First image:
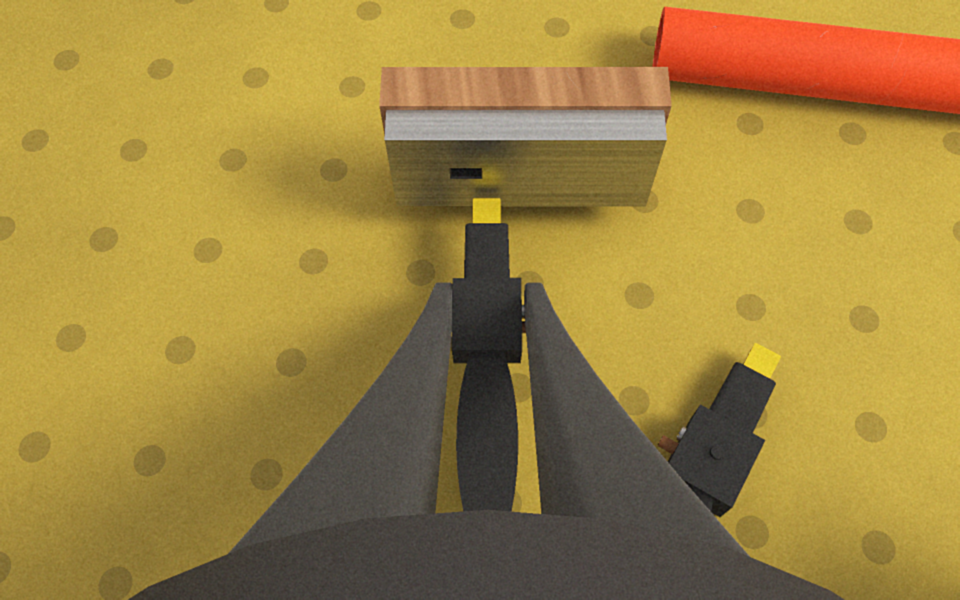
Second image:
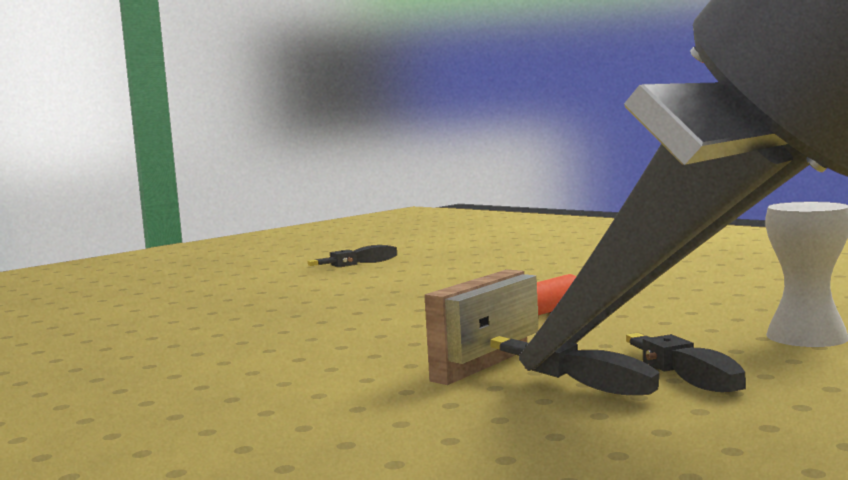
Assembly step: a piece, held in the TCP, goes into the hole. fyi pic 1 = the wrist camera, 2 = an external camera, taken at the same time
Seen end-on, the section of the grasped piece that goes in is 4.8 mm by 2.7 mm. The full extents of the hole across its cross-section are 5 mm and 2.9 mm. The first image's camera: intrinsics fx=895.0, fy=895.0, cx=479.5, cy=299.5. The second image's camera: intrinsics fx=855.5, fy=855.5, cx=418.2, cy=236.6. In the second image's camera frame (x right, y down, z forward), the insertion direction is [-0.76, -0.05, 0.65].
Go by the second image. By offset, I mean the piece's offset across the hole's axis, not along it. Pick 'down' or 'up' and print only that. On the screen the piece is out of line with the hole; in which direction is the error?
down
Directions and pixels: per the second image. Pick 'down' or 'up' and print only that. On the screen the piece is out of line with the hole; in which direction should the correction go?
up
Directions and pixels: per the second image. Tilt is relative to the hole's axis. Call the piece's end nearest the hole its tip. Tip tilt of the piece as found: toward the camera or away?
As found, the tip is tilted 2° toward the camera.
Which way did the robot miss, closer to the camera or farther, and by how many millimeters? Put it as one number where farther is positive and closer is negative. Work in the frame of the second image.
+6 mm
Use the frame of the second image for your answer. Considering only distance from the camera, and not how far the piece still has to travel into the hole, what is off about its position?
It is too far from the camera
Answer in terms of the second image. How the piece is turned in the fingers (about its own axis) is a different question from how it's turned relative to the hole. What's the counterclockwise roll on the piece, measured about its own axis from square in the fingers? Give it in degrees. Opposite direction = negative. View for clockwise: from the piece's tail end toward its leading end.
0
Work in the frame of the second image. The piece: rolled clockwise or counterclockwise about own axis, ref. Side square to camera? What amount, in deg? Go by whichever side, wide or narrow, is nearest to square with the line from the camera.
Hard to tell from this view: somewhere between 9 deg counterclockwise and 37 deg counterclockwise. A closer look or another angle would help.
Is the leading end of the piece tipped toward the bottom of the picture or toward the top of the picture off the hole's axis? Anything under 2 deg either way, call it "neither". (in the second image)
Up
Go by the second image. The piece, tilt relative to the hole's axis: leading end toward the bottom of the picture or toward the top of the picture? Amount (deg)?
Up, 5 deg
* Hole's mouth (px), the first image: (465, 173)
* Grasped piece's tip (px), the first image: (486, 201)
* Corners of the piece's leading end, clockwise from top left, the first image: (473, 198), (500, 198), (500, 205), (473, 205)
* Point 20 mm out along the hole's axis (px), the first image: (464, 279)
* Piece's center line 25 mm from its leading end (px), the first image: (487, 337)
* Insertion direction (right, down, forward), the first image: [0.01, -0.91, 0.41]
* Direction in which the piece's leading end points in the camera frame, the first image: [0.00, -0.94, 0.33]
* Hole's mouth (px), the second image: (484, 322)
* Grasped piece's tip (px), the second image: (494, 341)
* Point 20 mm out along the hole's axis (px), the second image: (535, 329)
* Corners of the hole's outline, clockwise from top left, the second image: (479, 319), (488, 316), (488, 324), (480, 328)
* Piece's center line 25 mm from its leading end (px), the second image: (558, 358)
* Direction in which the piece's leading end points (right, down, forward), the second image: [-0.76, -0.14, 0.63]
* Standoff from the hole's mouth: 1 mm
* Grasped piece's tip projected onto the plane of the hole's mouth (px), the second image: (491, 341)
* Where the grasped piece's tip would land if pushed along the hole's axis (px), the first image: (486, 195)
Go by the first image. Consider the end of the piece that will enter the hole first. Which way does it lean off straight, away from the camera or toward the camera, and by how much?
Toward the camera, 5°
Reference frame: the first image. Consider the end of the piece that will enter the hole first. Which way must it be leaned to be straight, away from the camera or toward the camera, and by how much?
Away from the camera, 5°
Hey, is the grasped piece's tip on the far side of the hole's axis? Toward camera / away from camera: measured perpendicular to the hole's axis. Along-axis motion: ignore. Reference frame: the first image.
Yes
